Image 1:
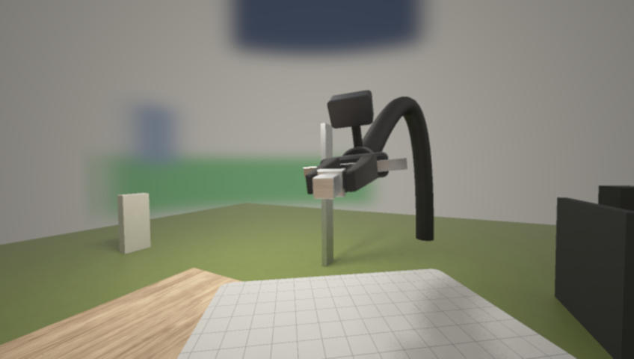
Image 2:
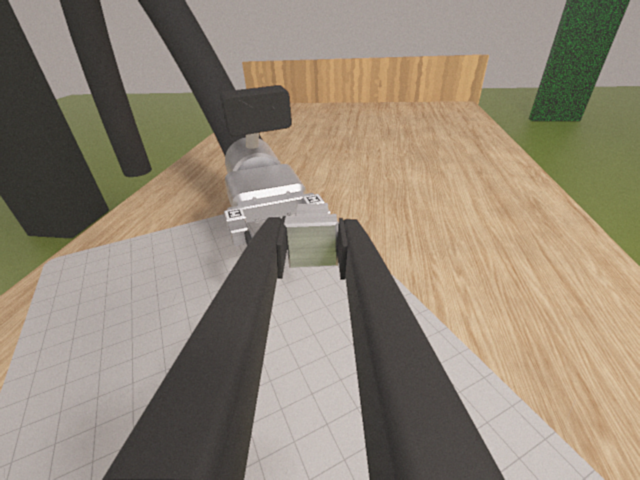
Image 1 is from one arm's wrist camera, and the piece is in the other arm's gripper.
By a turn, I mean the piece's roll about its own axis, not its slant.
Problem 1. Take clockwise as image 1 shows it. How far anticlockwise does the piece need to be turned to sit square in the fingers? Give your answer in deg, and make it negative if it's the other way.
4
